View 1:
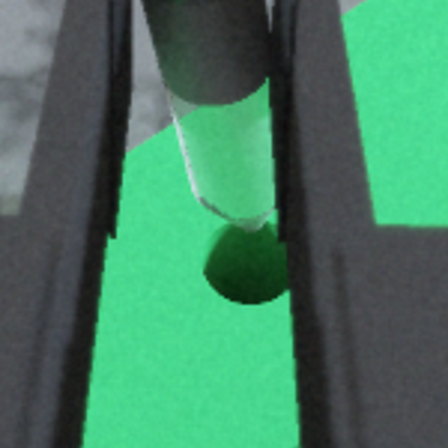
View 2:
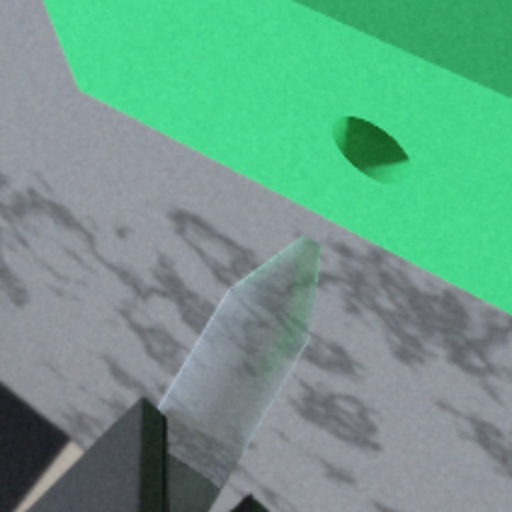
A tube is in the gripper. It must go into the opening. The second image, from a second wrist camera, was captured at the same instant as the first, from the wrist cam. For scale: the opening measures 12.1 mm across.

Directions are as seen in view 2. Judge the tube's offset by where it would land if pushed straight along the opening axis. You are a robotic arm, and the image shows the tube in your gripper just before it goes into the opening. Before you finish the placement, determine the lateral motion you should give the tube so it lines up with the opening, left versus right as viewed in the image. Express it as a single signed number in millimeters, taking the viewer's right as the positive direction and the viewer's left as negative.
-1 mm
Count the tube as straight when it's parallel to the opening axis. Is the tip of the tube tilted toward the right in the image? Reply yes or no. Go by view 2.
no
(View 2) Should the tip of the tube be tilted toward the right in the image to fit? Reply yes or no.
yes
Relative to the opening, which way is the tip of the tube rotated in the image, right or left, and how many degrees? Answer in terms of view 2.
Left, 7 degrees
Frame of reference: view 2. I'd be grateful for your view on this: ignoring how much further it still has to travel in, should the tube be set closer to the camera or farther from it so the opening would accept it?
farther
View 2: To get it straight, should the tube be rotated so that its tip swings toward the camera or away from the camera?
Away from the camera
